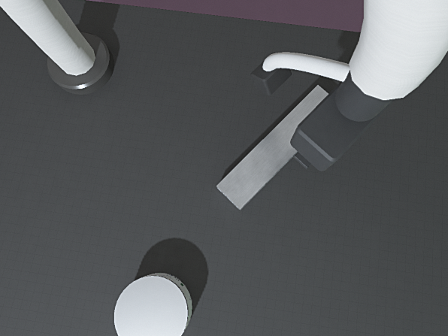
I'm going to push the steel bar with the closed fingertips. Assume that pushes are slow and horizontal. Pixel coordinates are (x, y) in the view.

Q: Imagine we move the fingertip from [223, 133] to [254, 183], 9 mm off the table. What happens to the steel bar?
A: It slides, and turns counterclockwise by about 20° (seen from above).

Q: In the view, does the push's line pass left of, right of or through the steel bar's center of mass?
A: Left of it
